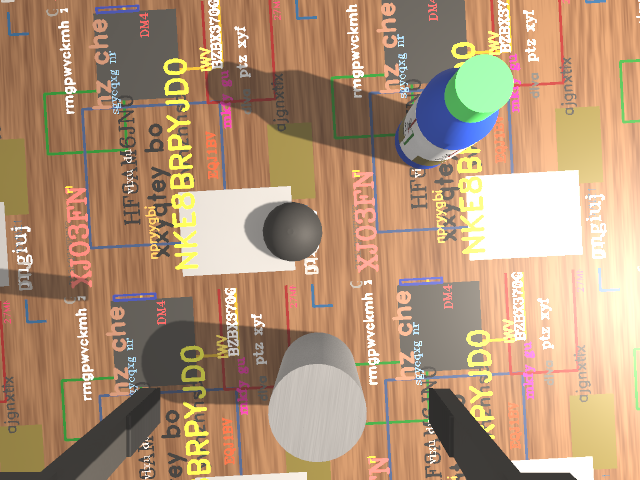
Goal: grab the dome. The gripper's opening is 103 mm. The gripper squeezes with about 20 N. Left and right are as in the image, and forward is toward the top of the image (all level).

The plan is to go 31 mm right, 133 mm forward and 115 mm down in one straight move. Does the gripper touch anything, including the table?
Yes.
